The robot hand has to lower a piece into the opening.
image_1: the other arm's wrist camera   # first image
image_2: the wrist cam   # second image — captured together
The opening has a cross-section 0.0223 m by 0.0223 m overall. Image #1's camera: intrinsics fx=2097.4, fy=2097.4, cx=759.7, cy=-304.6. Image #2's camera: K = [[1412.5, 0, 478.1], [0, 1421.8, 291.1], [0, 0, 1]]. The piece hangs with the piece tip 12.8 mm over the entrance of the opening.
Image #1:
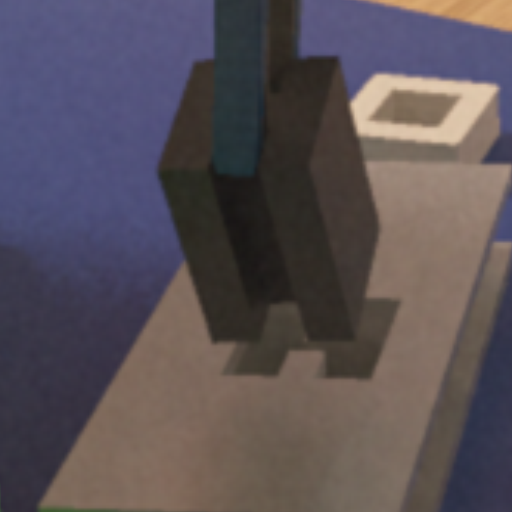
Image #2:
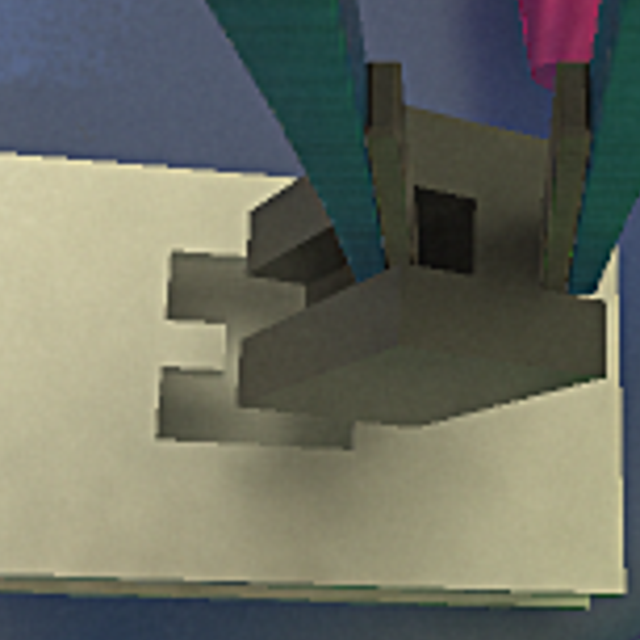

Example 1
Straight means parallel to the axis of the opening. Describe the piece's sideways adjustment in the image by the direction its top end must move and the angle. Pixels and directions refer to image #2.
Left, 20°
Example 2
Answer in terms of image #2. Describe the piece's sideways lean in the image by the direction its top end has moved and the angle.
Right, 20°
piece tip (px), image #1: (298, 284)
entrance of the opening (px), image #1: (314, 335)
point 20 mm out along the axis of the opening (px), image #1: (308, 216)
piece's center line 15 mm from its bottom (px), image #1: (278, 214)
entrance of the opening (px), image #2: (261, 349)
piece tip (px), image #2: (333, 321)
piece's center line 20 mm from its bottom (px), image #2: (422, 282)
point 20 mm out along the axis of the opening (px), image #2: (272, 296)
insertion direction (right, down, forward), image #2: [-0.20, 0.31, 0.93]
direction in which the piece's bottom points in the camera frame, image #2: [-0.51, 0.21, 0.83]
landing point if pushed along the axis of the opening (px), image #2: (322, 353)
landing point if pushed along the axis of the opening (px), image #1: (302, 361)
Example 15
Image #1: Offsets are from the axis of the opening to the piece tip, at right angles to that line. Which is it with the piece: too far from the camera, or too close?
Too close to the camera, 7 mm.
